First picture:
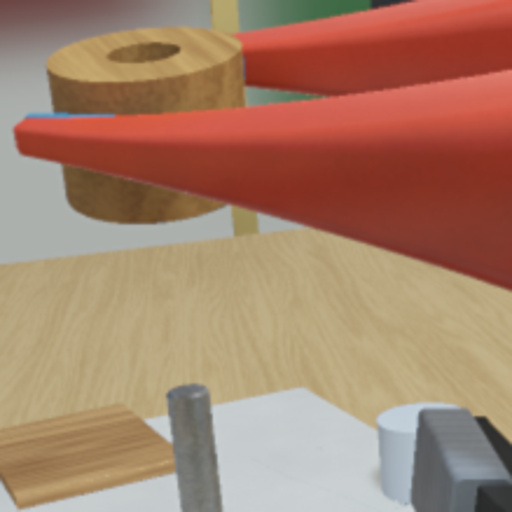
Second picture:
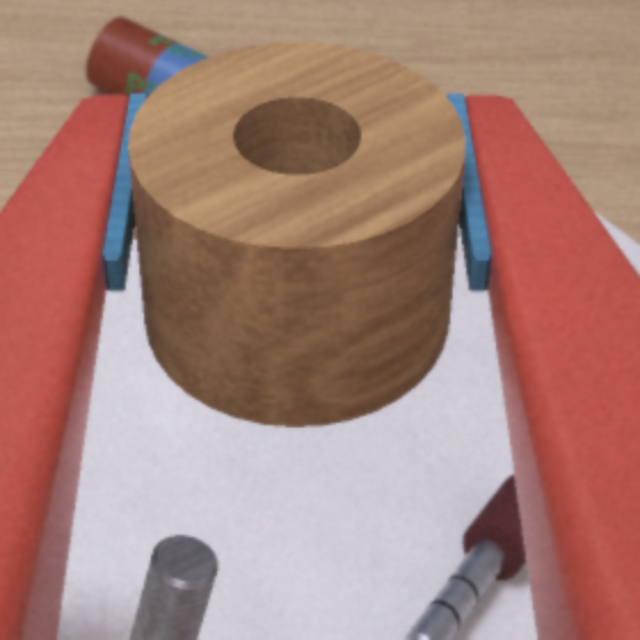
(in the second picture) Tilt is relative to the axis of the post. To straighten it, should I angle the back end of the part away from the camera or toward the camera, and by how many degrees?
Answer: Away from the camera, 9 degrees
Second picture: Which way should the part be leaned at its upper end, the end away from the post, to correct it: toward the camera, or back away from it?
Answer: Back away from it
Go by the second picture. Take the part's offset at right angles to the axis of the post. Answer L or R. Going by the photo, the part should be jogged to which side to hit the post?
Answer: L
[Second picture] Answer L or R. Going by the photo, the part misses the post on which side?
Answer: R
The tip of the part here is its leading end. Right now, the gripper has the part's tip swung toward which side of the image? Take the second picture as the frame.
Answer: Right
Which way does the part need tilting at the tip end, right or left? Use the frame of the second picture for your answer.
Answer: Left
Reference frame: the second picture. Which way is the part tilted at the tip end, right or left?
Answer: Right
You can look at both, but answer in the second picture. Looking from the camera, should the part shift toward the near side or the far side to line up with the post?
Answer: Near side
